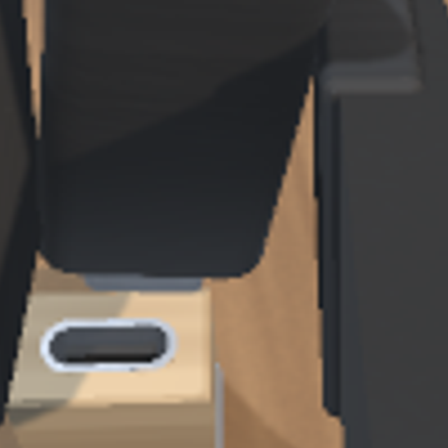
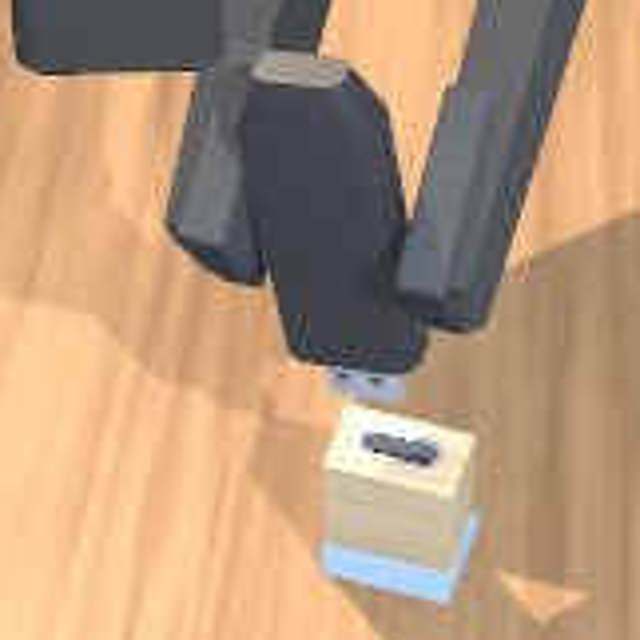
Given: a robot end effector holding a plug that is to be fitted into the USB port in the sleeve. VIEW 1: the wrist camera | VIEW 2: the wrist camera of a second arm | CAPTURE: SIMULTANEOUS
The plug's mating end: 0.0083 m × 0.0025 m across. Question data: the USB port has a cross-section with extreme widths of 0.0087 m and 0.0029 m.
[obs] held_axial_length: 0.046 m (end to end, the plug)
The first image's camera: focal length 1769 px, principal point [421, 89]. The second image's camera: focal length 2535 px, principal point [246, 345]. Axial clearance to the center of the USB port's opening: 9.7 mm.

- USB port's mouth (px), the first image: [109, 345]
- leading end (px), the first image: [144, 277]
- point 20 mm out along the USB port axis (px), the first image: [80, 221]
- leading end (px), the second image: [367, 390]
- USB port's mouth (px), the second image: [398, 447]
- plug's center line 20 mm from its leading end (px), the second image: [340, 260]
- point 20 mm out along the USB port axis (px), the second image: [399, 329]
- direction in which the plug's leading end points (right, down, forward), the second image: [0.17, 0.67, 0.73]
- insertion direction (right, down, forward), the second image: [0.04, 0.64, 0.77]
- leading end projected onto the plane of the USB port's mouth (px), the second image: [367, 446]
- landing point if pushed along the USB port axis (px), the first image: [154, 333]

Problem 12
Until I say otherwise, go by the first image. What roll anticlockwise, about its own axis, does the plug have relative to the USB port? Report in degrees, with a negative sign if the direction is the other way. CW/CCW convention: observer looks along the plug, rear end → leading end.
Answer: 0.0

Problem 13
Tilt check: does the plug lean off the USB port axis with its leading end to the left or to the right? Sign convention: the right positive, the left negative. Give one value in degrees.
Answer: -7.8

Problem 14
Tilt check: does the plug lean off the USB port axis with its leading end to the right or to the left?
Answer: left

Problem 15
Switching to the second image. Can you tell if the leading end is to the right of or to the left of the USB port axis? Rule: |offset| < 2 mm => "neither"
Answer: left

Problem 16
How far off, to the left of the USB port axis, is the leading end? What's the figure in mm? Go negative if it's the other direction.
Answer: 3.4
